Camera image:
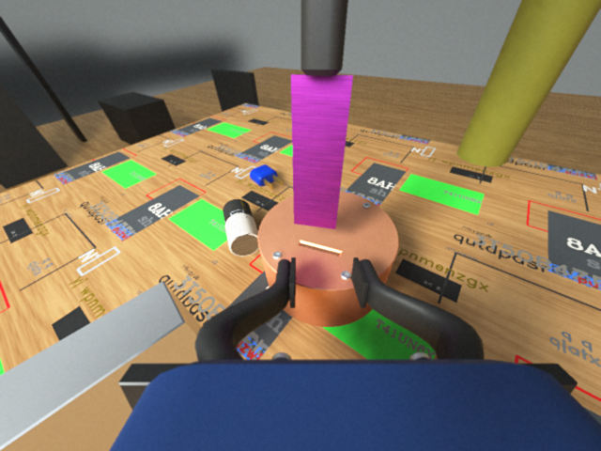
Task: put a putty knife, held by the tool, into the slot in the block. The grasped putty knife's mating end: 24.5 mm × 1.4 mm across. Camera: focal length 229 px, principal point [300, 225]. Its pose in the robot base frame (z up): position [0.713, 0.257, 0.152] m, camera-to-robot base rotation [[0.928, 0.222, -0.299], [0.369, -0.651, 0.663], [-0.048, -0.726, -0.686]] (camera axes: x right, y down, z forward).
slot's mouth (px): [319, 248]
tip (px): [314, 226]
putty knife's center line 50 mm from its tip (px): [318, 136]
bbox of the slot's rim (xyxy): [299, 241, 340, 255]
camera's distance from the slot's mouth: 14.1 cm
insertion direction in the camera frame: [0.05, 0.73, 0.69]
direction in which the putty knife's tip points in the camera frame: [0.00, 0.81, 0.58]
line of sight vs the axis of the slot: 41°
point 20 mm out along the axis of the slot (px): [319, 224]
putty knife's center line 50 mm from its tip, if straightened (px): [313, 142]
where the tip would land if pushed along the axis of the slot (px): [314, 243]
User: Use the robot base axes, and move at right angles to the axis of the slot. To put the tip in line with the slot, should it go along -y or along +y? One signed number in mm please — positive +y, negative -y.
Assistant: -3.1
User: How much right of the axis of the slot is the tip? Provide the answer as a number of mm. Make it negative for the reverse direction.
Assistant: -2.9
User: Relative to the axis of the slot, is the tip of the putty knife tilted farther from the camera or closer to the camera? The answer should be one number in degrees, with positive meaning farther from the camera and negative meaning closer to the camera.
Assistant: -8
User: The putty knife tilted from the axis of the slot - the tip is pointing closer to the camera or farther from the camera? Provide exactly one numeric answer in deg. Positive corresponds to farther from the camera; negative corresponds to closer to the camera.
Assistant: -8
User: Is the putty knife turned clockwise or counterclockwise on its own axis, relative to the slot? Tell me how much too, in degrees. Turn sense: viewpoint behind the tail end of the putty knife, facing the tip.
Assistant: counterclockwise, 9°
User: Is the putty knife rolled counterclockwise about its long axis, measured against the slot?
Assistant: yes
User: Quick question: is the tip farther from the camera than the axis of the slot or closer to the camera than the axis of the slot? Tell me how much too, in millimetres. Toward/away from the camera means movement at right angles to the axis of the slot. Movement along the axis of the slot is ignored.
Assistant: farther, 4.2 mm
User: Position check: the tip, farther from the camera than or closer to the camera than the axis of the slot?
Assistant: farther
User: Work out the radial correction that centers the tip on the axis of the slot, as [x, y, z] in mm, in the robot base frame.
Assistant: [4.1, -3.1, 0.0]
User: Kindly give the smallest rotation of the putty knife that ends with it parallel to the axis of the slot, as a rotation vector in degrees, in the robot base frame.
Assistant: [8, 0, 0]
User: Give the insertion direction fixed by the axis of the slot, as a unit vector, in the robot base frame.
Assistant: [0.00, 0.00, -1.00]
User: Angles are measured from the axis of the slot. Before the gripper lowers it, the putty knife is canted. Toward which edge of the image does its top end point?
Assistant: Right
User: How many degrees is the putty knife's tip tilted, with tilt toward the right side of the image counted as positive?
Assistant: -2°
